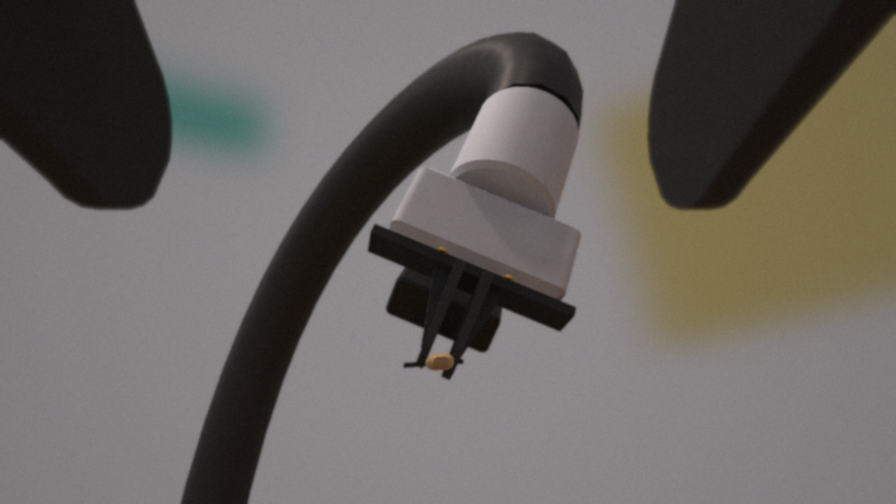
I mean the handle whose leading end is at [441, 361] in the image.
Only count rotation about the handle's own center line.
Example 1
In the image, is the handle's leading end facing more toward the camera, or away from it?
Toward

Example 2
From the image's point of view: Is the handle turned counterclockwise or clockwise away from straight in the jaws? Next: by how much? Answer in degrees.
Counterclockwise, 26.2°

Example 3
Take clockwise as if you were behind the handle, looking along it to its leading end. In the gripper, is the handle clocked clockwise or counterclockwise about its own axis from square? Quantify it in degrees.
Clockwise, 26.2°
